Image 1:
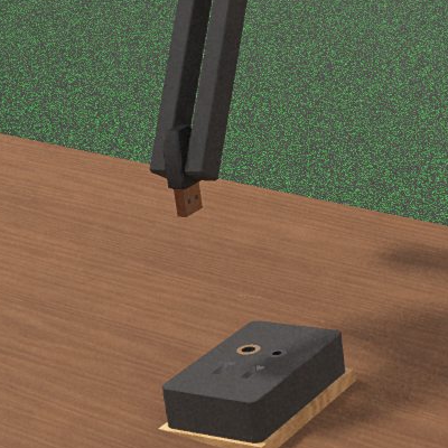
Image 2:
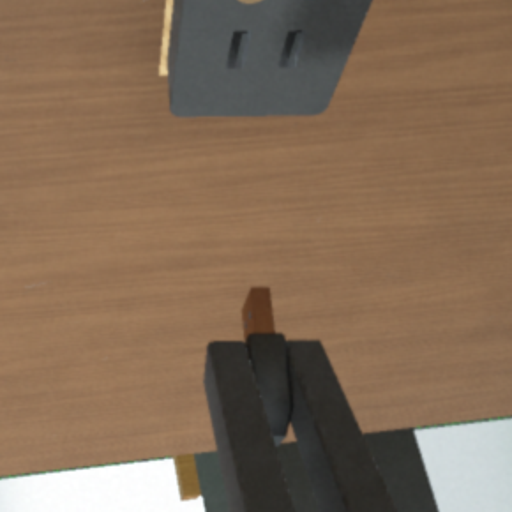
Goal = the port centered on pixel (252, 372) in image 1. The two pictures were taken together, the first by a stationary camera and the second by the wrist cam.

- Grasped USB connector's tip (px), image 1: x=190, y=212
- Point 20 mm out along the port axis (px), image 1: x=246, y=327
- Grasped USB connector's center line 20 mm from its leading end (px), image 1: x=183, y=164
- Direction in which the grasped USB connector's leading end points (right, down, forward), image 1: [0.15, 0.92, 0.35]
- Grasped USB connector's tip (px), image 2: x=255, y=298
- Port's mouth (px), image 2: x=291, y=49
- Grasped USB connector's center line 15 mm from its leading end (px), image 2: x=261, y=356
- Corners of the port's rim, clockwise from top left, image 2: x=288, y=30, x=307, y=30, x=295, y=67, x=277, y=68
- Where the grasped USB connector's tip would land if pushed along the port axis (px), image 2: x=230, y=68
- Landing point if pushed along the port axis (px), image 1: x=213, y=373

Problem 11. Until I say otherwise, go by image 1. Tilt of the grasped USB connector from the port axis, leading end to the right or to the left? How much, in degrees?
0°

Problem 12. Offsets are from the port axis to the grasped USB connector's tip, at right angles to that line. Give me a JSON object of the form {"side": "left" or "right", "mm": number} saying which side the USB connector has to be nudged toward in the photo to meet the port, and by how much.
{"side": "right", "mm": 16}

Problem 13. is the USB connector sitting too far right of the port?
no

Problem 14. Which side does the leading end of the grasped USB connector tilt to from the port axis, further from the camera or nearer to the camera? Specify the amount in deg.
0°

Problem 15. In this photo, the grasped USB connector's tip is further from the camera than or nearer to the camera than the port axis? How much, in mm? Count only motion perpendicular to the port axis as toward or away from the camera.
Further, 4 mm

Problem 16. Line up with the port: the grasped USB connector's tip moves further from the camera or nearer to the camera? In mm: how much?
Nearer, 4 mm

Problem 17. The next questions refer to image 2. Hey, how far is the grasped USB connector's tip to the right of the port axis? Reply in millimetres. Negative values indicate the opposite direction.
-17
